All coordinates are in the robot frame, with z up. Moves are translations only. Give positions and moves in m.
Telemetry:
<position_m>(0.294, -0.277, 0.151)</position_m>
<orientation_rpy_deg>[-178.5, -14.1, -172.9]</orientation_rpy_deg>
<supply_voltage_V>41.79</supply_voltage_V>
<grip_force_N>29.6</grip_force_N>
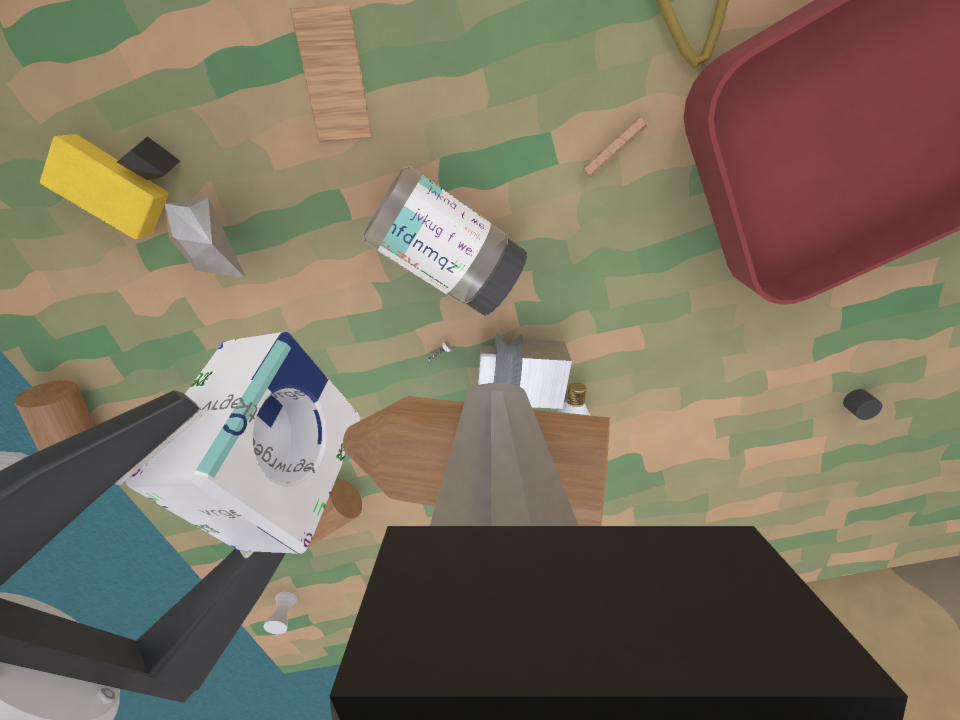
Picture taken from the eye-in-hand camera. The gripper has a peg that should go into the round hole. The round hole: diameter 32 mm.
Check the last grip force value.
29.6 N

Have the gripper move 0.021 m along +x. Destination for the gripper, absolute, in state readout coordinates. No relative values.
(0.315, -0.277, 0.151)
